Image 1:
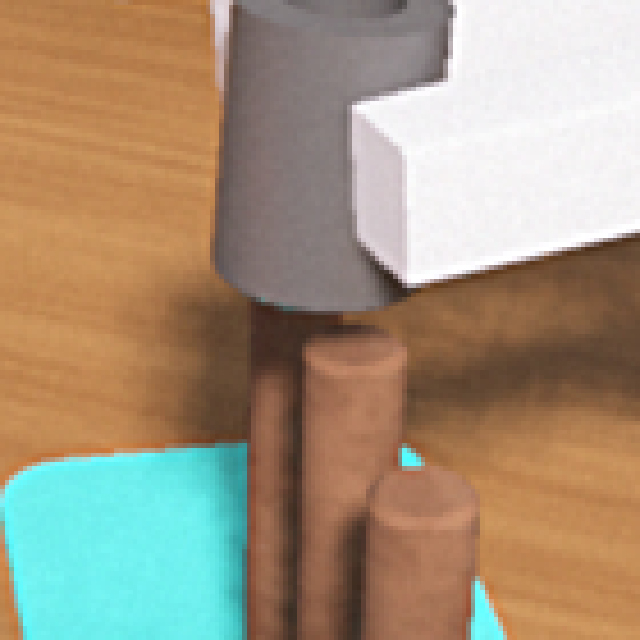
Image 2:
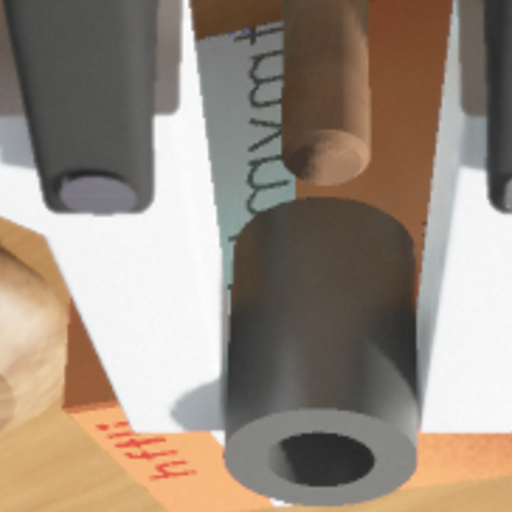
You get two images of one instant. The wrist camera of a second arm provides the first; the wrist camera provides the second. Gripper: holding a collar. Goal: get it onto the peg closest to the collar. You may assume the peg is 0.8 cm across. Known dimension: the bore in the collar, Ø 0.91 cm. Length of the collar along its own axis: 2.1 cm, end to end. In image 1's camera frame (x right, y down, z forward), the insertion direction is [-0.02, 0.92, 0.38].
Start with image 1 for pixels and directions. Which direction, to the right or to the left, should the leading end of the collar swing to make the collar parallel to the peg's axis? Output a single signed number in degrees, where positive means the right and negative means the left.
3
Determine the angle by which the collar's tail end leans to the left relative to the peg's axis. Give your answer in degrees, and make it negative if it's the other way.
-3
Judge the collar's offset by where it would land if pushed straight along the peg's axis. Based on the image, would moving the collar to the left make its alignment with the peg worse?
Yes
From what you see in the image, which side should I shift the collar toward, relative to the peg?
The right
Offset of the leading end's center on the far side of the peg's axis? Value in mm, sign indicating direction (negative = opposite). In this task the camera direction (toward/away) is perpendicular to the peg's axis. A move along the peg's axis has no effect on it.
-1
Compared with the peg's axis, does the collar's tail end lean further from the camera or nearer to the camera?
Further
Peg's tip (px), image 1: (355,343)
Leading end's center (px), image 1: (318,266)
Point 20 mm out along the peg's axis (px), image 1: (363,104)
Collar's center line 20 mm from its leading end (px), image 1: (342,15)
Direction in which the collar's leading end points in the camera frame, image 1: [-0.08, 0.94, 0.34]
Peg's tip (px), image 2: (325,163)
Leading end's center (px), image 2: (324,253)
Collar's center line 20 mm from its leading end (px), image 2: (320,446)
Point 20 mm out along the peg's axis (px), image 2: (325,360)
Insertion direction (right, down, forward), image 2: [0.00, -0.93, 0.38]
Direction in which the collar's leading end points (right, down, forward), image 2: [0.02, -0.89, 0.45]
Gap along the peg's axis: 7 mm
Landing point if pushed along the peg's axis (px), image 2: (324,185)
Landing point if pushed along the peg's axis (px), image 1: (316,351)
